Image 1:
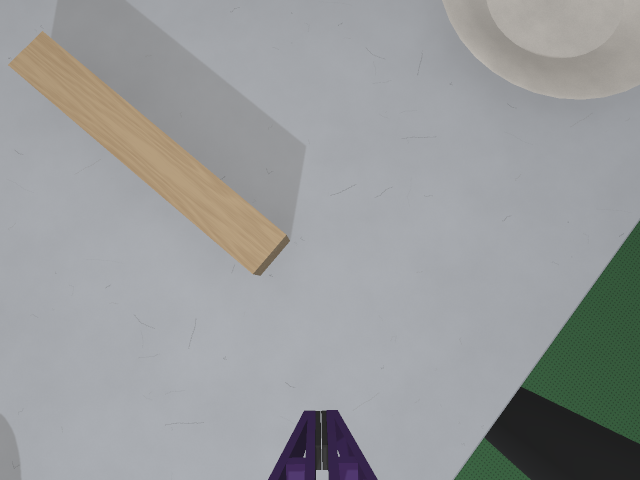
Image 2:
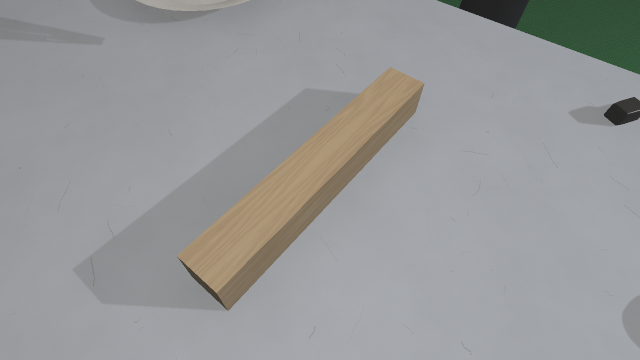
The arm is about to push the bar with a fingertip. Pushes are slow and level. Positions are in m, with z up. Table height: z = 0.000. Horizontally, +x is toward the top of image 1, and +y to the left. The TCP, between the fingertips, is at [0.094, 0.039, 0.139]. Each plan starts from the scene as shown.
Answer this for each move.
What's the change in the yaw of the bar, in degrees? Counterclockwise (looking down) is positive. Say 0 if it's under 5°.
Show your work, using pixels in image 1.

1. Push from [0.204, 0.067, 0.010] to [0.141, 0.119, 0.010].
Center of mass: [153, 155]
Path: [277, 182] to [195, 276]
Looking along the push, its line passes 0.073 m left of the center of mass.
Pushing on the left turns it clockwise.
Answer: -31

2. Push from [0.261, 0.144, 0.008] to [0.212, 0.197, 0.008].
Center of mass: [153, 155]
Path: [168, 102] to [86, 171]
Looking along the push, its line passes 0.027 m right of the center of mass.
Pushing on the right turns it counterclockwise.
Answer: 34

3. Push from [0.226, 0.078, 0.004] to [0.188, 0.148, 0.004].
Center of mass: [153, 155]
Path: [263, 152] to [159, 206]
Looking along the push, its line passes 0.029 m left of the center of mass.
Pushing on the left turns it clockwise.
Answer: -28
